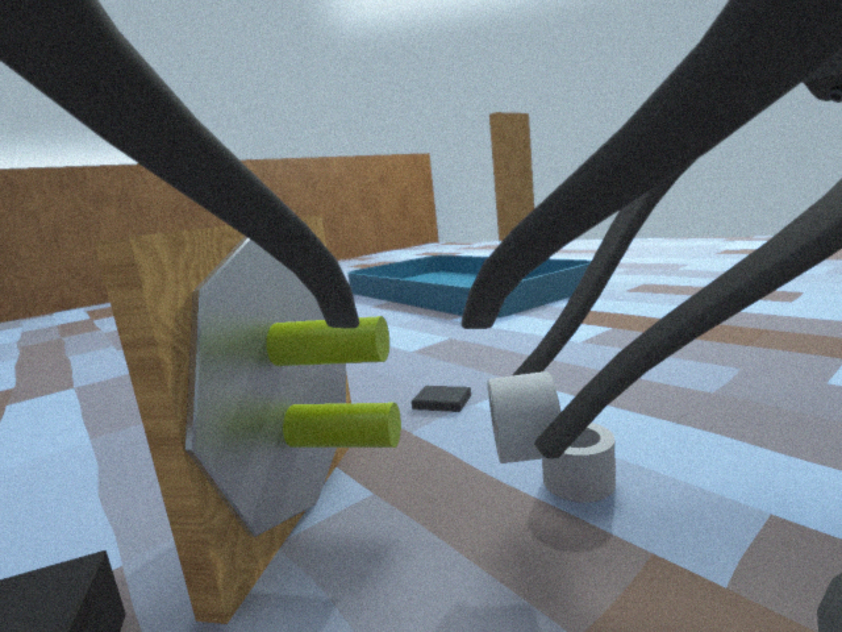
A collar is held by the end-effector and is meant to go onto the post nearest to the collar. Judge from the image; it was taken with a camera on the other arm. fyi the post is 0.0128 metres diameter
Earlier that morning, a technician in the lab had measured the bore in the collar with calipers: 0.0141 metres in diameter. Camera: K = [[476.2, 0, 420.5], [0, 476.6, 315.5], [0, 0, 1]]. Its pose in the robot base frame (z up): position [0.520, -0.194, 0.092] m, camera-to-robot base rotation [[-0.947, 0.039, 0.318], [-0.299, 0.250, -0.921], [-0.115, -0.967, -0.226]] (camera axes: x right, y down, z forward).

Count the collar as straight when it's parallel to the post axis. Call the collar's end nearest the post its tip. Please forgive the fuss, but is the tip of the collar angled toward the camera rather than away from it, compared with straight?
Yes
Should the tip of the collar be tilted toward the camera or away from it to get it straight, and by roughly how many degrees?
Away from the camera, 8°
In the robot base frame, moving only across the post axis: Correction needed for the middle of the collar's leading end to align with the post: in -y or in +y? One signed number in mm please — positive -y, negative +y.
3.7
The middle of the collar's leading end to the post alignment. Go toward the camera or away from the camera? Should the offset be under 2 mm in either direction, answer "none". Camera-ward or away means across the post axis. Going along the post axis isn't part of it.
Away
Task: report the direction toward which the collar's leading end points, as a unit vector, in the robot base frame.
[0.96, 0.27, -0.04]
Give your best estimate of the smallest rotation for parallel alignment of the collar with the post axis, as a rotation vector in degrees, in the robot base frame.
[0, -2, -10]
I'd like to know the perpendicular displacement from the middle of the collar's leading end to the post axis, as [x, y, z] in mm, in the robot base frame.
[0.3, -3.7, -2.8]
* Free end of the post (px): (394, 424)
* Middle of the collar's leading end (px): (493, 420)
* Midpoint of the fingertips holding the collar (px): (520, 423)
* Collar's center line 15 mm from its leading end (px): (550, 413)
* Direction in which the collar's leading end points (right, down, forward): [-0.99, 0.14, 0.07]
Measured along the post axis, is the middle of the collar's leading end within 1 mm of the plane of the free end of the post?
No
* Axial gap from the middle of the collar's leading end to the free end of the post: 28.8 mm
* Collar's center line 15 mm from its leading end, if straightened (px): (551, 420)
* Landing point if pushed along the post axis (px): (390, 421)
